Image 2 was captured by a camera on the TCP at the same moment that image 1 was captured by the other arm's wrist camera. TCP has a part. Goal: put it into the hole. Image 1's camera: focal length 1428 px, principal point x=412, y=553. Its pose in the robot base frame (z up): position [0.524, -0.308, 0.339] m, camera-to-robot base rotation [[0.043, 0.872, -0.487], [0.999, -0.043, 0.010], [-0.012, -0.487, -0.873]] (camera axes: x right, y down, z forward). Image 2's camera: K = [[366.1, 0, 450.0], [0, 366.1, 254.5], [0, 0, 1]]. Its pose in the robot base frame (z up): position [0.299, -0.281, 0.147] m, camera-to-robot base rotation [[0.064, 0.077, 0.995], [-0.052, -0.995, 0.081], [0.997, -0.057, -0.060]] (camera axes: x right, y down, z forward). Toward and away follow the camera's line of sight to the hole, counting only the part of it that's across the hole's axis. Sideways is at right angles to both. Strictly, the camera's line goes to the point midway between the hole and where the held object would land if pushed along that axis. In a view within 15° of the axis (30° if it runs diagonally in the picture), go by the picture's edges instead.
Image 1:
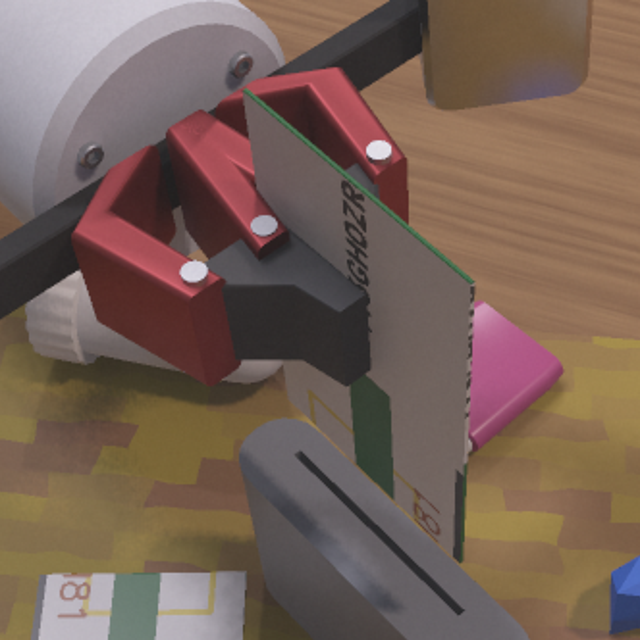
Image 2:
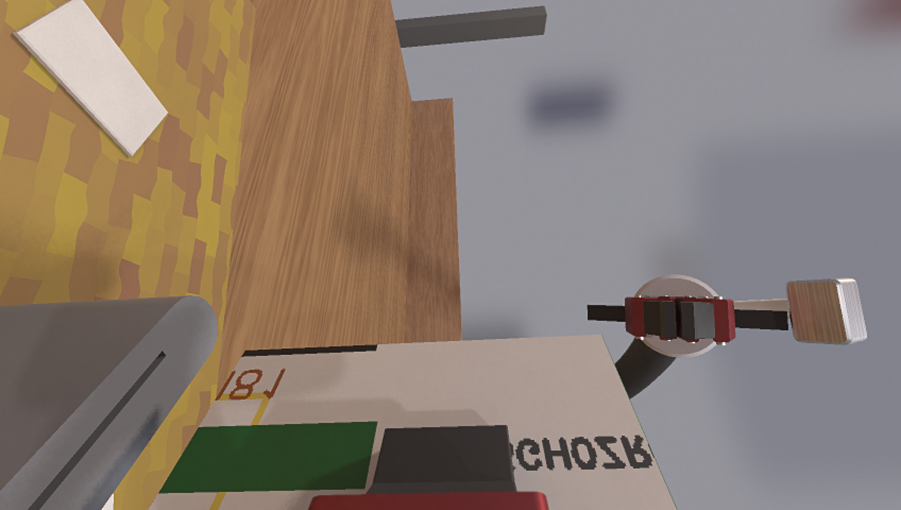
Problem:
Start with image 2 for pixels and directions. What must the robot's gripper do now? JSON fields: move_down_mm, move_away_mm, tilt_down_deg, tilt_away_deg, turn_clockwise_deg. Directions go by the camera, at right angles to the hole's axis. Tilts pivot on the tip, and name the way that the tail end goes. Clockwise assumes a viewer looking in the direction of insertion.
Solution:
{"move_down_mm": -0.1, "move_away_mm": 0.0, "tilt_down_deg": 0, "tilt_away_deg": 0, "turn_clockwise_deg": 0}
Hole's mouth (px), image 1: x=376, y=530
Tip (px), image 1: x=372, y=478
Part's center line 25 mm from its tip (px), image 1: x=368, y=408
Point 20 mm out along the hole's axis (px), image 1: x=373, y=482
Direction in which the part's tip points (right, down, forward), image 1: [0.01, 0.49, 0.87]
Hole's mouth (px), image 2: x=68, y=467
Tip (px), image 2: x=175, y=466
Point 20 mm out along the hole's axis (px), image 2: x=168, y=465
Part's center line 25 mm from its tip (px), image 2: x=306, y=462
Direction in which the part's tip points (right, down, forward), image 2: [-1.00, 0.06, 0.06]
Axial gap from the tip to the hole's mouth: 0.0214 m
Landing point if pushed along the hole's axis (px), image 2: x=68, y=468
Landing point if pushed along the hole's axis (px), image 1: x=376, y=529
